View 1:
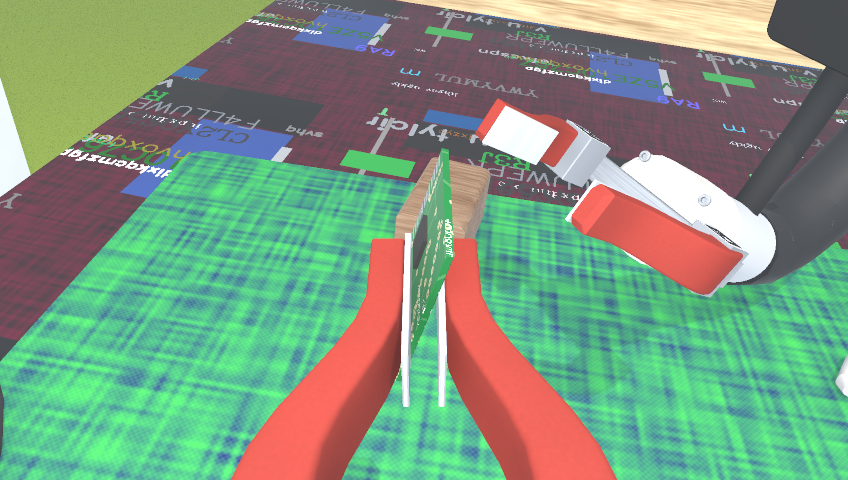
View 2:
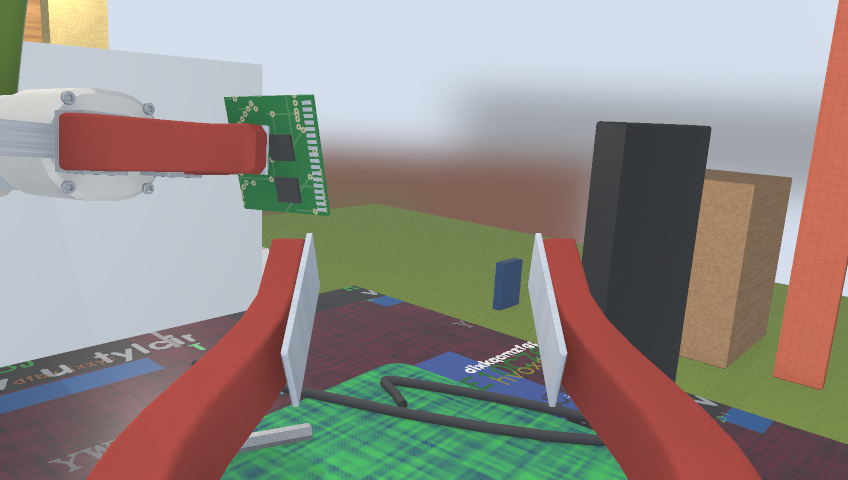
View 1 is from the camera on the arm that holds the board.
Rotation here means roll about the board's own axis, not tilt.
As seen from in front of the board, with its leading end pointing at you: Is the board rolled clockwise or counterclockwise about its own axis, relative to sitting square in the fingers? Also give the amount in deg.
Counterclockwise, 15.8°
